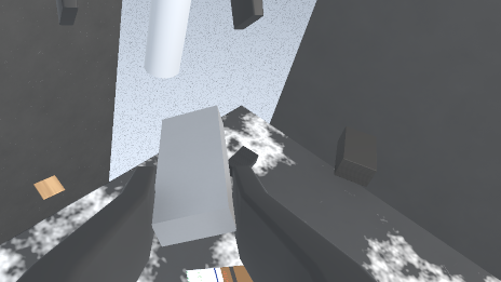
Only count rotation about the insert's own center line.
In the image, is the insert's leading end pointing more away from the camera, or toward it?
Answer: Away

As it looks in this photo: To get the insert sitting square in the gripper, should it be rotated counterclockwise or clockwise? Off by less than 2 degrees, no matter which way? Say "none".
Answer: Clockwise
